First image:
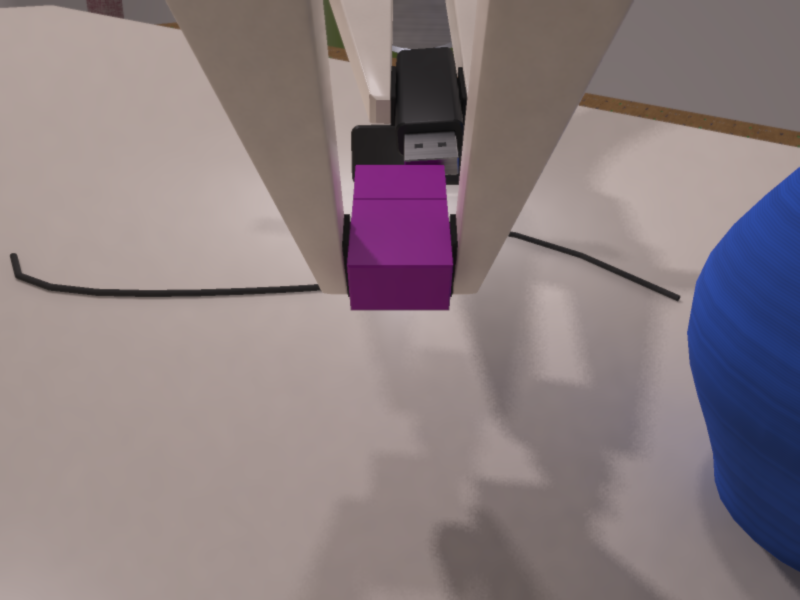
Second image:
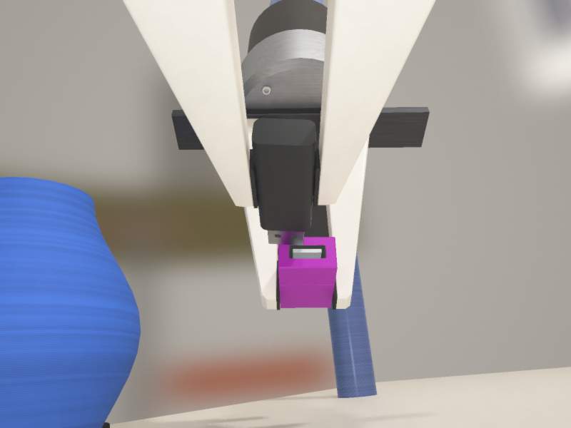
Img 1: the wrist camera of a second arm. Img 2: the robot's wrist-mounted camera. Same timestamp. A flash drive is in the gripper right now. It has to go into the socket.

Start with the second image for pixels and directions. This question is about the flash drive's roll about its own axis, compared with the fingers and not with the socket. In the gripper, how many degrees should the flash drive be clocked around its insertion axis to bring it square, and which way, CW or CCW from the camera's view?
4.8° CCW
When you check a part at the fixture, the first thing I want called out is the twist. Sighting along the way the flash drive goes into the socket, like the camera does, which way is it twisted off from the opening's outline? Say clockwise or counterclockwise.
clockwise
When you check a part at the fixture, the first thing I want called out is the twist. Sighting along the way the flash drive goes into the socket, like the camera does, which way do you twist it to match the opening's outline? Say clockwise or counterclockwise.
counterclockwise
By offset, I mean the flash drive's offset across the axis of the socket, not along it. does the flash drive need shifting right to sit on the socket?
yes
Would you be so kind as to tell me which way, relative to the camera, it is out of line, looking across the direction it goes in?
Away from the camera
